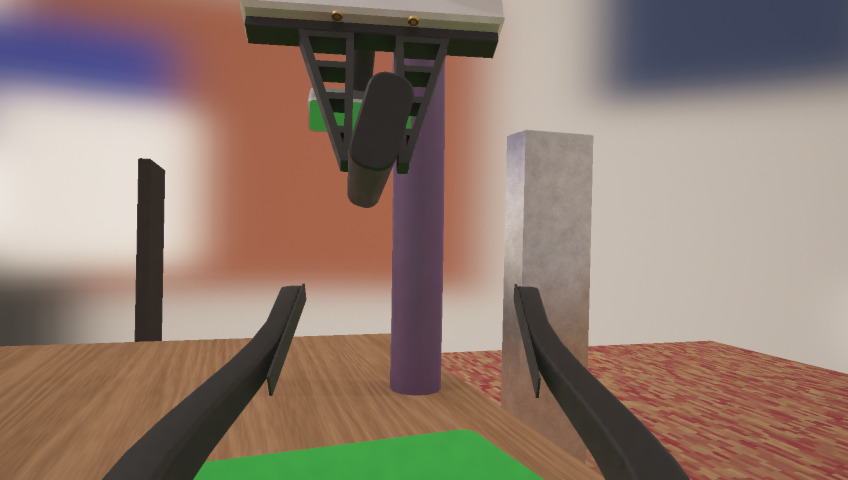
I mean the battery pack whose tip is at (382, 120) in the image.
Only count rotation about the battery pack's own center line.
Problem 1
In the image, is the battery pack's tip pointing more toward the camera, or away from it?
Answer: toward
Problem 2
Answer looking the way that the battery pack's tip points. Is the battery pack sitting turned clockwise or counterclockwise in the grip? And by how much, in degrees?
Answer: 15° counterclockwise
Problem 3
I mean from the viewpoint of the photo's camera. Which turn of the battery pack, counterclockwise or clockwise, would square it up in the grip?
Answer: counterclockwise
